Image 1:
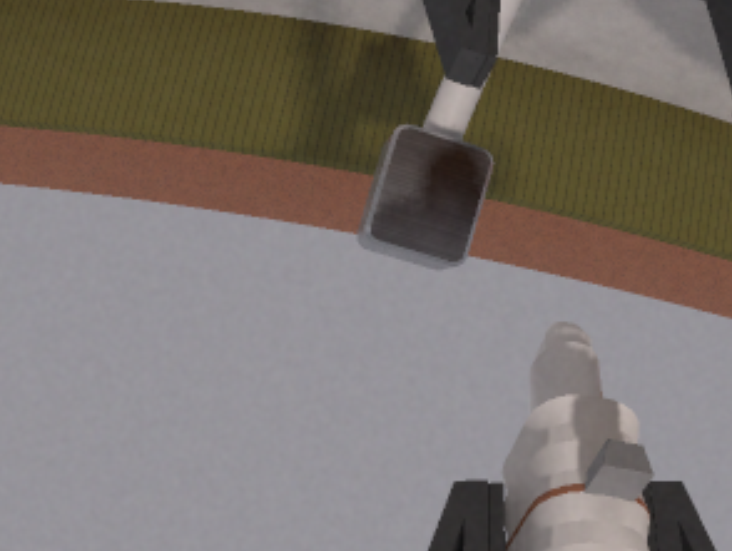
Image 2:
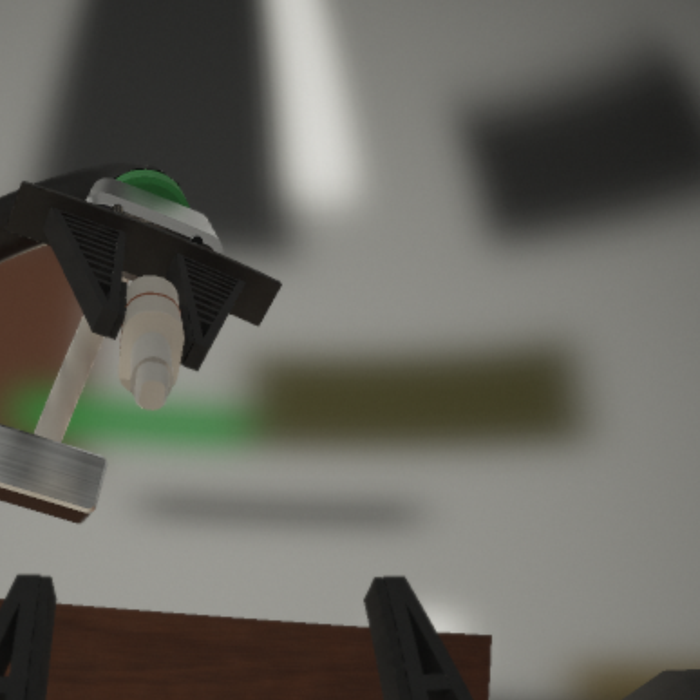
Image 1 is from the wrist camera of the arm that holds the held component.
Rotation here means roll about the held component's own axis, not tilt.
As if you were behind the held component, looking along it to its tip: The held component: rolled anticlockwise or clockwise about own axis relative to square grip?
clockwise
